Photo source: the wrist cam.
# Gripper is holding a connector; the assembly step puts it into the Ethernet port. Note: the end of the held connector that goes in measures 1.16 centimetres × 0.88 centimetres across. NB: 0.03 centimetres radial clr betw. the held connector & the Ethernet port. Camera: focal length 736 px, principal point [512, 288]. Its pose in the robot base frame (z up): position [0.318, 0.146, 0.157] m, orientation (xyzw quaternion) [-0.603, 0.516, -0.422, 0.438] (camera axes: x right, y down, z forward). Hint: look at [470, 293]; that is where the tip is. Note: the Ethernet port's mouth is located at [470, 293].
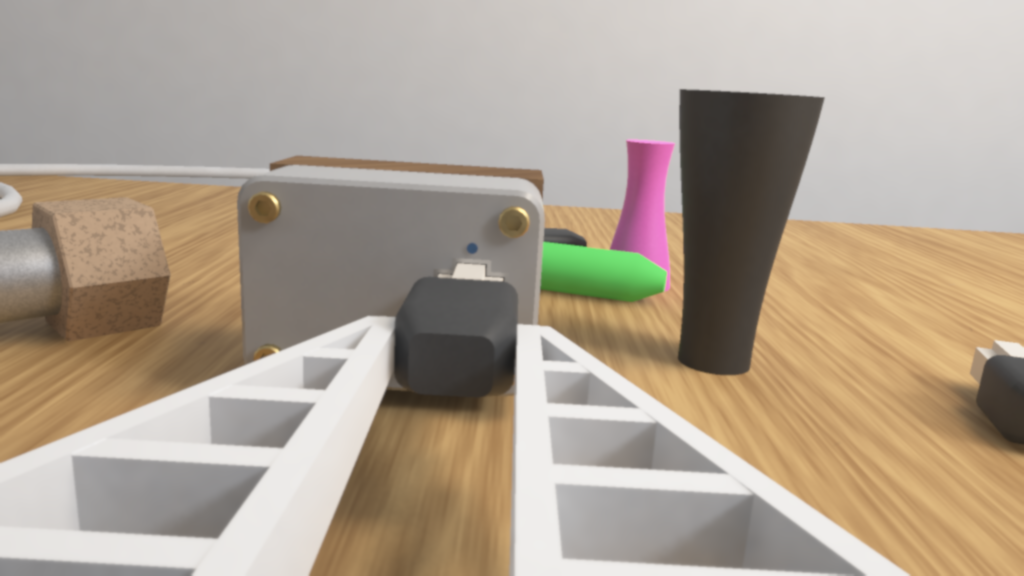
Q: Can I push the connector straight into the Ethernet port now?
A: Yes. It's lined up and straight, so slide it straight in.
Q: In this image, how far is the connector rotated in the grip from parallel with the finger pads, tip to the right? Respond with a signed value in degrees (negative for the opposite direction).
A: 0
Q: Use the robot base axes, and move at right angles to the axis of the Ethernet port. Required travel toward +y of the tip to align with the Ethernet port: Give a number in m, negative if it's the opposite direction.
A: 0.0000
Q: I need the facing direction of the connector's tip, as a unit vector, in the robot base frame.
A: [1.00, 0.10, 0.00]
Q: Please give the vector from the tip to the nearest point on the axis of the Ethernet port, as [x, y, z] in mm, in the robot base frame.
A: [0.0, 0.0, -0.2]
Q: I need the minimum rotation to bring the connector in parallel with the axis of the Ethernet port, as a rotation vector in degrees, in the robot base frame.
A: [0, 0, 0]
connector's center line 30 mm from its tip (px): [455, 348]
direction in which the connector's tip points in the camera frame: [0.01, -0.26, 0.97]
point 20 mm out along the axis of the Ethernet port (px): [461, 327]
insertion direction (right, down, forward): [0.01, -0.26, 0.97]
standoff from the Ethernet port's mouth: 0.0002 m
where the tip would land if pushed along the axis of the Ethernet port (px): [470, 292]
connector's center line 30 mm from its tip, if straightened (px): [456, 348]
